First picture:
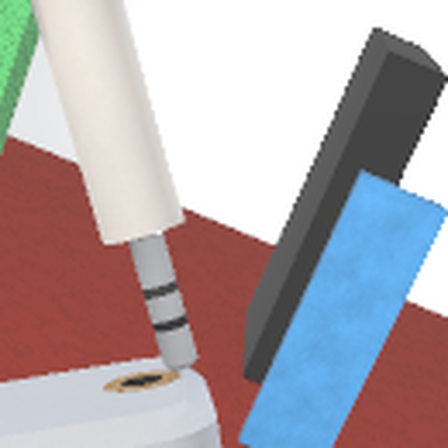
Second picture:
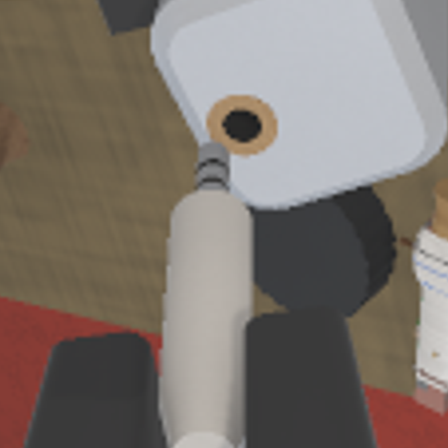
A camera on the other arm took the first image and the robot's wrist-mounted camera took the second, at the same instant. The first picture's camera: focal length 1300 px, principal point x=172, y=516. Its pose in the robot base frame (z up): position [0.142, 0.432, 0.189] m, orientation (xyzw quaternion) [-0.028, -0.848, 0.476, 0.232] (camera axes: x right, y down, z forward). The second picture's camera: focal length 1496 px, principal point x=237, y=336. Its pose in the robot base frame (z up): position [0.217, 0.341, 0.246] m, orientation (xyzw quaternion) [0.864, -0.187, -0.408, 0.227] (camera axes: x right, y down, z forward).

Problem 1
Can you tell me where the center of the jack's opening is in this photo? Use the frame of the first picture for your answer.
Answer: x=142, y=381
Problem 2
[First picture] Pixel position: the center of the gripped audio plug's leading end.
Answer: x=182, y=366
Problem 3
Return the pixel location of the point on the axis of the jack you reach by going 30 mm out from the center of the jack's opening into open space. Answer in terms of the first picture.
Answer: x=88, y=68
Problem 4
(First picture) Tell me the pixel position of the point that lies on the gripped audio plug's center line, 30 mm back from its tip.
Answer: x=96, y=65
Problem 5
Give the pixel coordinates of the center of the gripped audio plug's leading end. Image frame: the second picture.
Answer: x=213, y=152
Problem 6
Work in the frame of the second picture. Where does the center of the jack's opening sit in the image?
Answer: x=242, y=125
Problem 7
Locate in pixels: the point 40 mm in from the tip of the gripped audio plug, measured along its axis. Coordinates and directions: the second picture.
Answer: x=205, y=386
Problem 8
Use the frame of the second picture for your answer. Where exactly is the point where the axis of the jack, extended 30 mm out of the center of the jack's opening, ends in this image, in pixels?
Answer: x=206, y=300
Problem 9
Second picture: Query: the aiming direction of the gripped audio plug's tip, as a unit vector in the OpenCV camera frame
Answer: [0.00, -0.62, 0.79]
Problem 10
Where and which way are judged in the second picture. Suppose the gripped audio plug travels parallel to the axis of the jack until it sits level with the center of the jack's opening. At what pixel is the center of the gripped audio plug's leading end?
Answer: x=213, y=151
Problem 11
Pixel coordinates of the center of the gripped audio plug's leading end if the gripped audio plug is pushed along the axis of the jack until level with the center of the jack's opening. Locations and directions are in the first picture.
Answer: x=183, y=369
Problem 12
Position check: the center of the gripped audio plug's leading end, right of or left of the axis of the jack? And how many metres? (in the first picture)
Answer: right, 0.0043 m
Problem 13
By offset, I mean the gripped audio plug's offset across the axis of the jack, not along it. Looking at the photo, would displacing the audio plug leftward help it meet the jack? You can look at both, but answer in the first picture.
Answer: Yes
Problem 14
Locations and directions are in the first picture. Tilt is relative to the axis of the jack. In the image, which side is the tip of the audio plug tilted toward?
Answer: Right
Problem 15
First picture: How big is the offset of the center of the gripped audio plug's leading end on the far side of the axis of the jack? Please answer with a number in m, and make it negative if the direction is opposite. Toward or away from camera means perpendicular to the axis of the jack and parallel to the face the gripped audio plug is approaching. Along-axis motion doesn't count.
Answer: 0.0020
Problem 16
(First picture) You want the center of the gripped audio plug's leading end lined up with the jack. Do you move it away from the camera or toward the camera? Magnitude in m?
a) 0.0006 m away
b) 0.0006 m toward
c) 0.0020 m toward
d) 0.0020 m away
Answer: c
